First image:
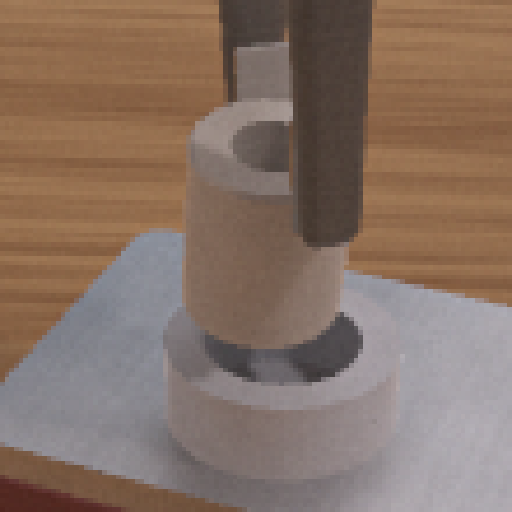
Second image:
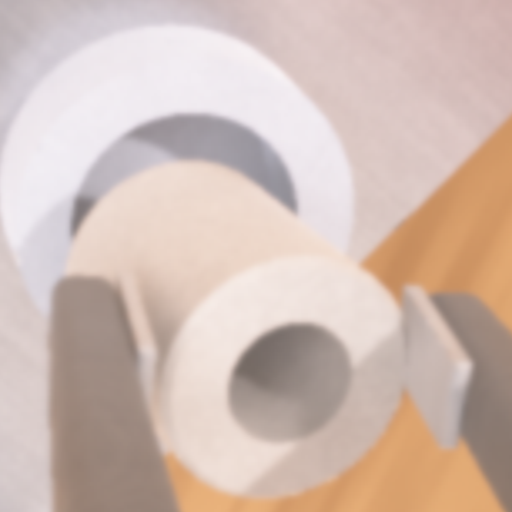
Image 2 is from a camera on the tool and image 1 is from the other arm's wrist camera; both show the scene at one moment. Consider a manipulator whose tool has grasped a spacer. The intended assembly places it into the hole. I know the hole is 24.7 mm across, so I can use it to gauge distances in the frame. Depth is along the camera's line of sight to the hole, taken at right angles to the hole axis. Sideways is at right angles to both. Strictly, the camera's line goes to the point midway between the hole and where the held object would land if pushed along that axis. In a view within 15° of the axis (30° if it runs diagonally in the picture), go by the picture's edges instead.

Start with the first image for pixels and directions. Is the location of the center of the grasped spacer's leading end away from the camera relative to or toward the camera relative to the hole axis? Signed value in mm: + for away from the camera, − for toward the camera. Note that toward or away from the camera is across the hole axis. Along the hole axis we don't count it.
1
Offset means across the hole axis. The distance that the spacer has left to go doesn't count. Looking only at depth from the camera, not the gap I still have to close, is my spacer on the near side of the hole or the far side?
It's on the far side.
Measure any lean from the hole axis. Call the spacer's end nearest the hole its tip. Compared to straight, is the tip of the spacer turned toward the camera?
No
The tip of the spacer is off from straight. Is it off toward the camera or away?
away
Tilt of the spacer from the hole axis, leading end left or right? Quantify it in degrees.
3° left
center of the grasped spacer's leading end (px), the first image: (261, 294)
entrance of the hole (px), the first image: (282, 339)
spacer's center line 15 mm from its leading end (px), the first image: (267, 216)
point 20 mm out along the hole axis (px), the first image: (285, 225)
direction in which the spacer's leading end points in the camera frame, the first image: [-0.07, 0.69, 0.72]
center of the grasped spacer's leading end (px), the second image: (175, 270)
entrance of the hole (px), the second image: (184, 221)
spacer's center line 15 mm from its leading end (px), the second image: (233, 327)
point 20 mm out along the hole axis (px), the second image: (230, 292)
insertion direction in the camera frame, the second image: [-0.05, -0.32, 0.95]
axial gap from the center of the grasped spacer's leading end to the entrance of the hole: 7 mm
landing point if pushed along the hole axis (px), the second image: (161, 245)
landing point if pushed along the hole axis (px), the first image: (260, 334)
